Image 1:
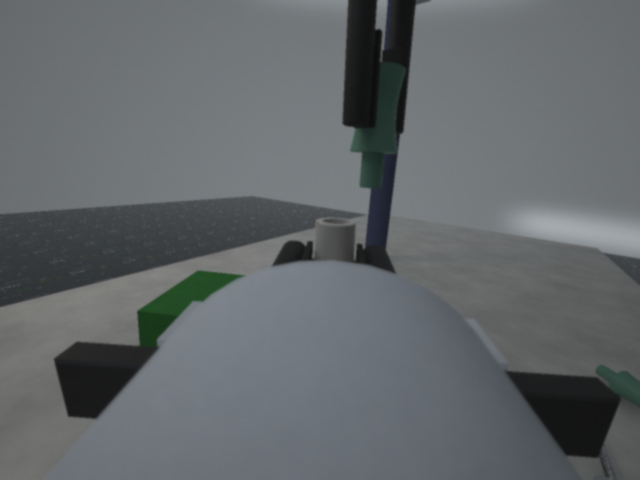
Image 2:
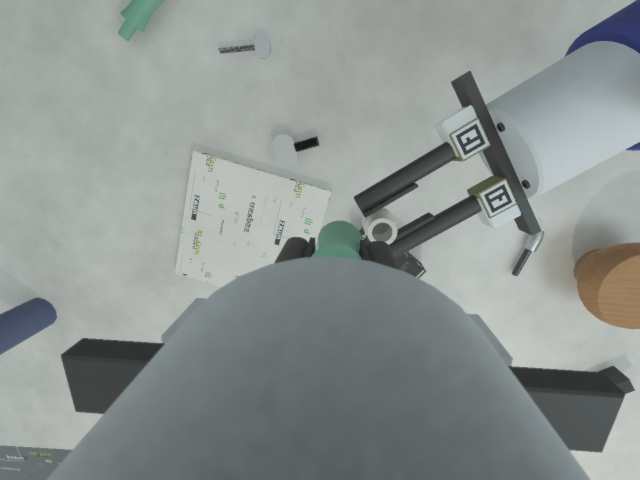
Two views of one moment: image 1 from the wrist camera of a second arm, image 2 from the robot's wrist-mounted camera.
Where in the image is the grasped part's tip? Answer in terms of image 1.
[370, 187]

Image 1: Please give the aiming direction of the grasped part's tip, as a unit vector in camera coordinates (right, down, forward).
[-0.05, 0.97, 0.22]

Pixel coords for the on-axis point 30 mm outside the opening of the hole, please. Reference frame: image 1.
[340, 145]

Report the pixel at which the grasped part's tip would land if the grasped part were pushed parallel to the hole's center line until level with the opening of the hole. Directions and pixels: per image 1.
[368, 215]

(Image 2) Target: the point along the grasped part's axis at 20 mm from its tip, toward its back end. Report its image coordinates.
[339, 245]

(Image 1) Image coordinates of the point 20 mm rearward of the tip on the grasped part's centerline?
[374, 142]

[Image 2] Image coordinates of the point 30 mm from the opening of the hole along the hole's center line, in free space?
[389, 250]

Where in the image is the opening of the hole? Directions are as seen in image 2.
[382, 232]

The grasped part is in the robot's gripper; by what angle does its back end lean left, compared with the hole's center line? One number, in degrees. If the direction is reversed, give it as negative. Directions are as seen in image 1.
0

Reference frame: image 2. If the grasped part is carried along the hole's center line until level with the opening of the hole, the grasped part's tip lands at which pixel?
[341, 225]

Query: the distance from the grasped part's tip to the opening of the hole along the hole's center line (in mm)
13.0

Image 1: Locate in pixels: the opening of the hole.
[336, 221]

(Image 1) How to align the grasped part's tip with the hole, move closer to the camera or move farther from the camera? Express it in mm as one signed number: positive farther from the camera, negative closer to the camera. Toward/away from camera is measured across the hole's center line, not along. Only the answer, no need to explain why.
-18.6

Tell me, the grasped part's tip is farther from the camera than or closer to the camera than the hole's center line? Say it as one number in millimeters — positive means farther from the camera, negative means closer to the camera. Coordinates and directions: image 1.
18.6

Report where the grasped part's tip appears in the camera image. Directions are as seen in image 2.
[340, 232]

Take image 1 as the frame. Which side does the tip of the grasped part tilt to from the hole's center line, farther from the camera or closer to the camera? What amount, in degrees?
1 degree closer

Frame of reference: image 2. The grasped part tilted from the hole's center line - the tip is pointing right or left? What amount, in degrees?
1 degree right
